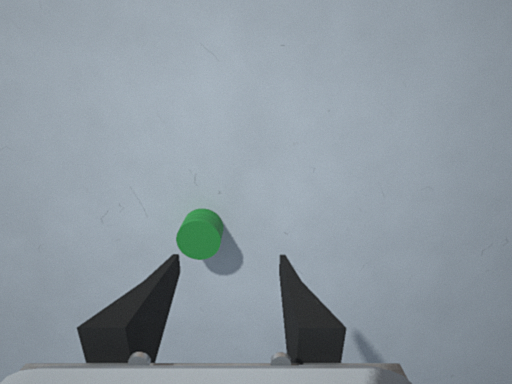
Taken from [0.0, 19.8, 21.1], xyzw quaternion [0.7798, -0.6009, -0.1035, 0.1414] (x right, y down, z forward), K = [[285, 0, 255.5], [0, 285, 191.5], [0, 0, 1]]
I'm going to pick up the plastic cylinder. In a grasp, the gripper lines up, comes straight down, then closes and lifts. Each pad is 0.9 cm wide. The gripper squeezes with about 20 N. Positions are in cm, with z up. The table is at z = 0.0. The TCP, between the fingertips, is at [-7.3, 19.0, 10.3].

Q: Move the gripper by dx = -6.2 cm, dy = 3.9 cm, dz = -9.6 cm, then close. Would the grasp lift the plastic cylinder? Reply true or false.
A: false

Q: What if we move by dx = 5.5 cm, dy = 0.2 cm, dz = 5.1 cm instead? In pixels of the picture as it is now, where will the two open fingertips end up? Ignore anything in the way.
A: [155, 184] and [362, 185]

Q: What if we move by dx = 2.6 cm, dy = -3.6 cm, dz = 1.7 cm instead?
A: [277, 251] and [396, 252]
